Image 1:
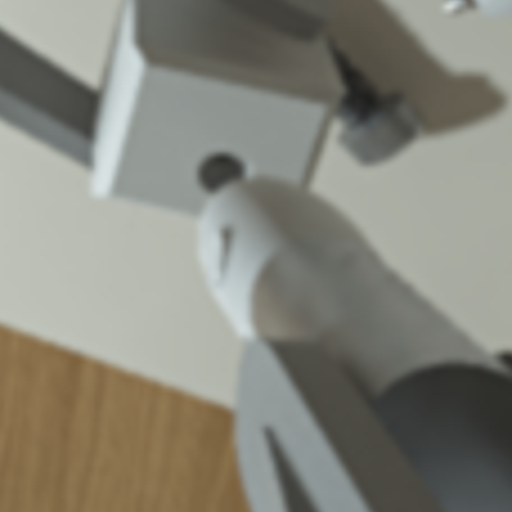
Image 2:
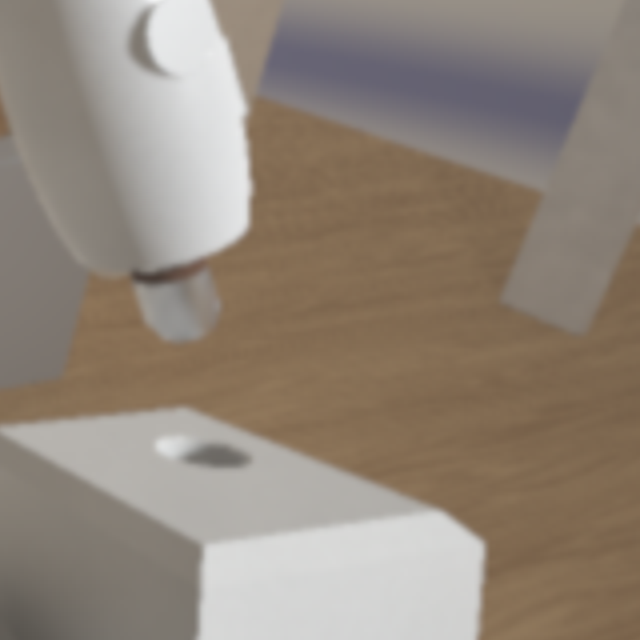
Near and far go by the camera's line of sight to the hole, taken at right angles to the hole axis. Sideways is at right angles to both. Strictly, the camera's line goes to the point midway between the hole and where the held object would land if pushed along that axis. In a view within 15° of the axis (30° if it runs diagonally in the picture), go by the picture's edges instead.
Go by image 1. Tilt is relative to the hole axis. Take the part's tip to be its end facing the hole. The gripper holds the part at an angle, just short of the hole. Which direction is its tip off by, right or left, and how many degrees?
Left, 10.0 degrees
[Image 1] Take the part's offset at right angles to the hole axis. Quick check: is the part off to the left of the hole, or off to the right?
It's off to the right.
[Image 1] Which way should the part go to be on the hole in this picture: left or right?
left
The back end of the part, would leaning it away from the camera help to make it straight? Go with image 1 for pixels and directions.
Yes
